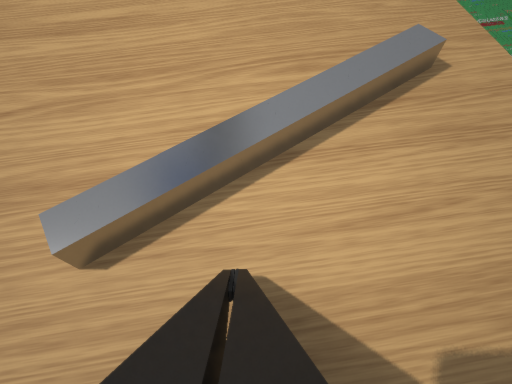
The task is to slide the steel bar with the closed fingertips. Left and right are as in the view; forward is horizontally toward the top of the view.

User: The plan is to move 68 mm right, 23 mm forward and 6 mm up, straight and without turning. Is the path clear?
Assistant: Yes.

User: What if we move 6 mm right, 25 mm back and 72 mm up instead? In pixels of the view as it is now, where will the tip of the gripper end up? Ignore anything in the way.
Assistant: [230, 307]

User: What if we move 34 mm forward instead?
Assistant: [238, 200]

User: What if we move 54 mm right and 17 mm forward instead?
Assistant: [362, 232]

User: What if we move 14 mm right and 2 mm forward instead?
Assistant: [270, 269]
